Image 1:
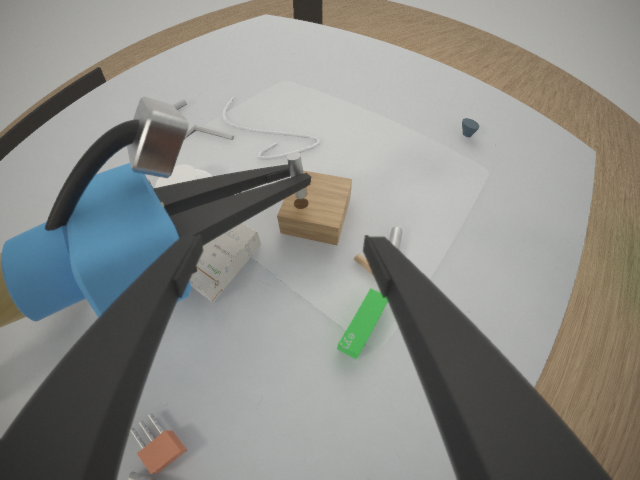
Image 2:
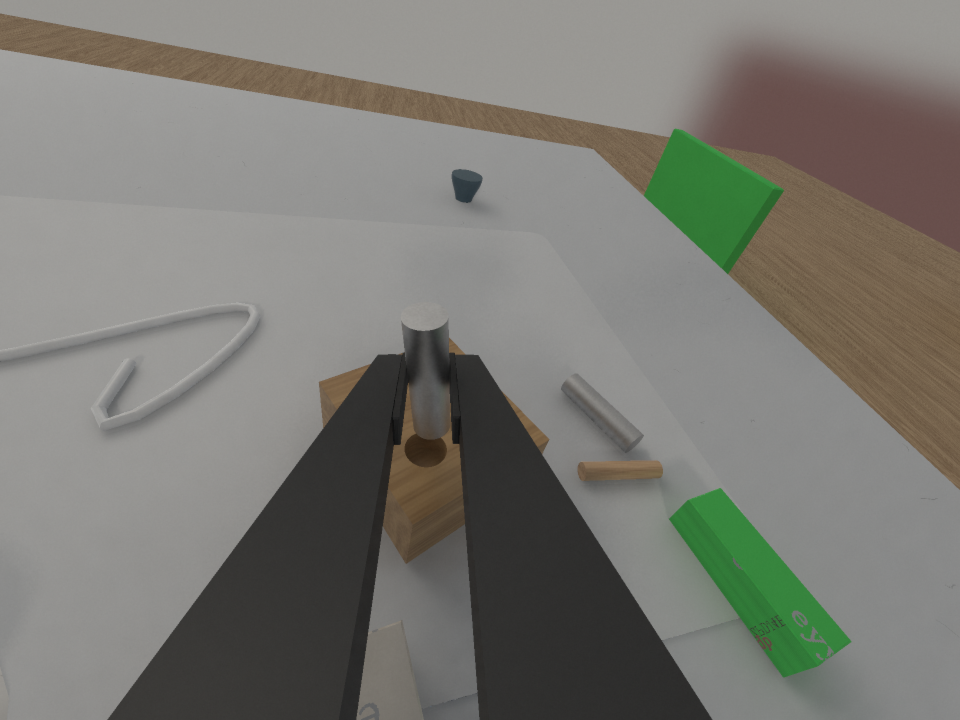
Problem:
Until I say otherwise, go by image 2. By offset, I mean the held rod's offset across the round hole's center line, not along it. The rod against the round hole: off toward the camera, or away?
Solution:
away
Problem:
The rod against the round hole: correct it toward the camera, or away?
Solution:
toward the camera
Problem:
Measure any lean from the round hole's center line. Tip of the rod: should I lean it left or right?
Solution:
Left.
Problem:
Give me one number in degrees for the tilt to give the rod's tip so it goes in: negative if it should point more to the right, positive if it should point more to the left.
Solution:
+8.6°
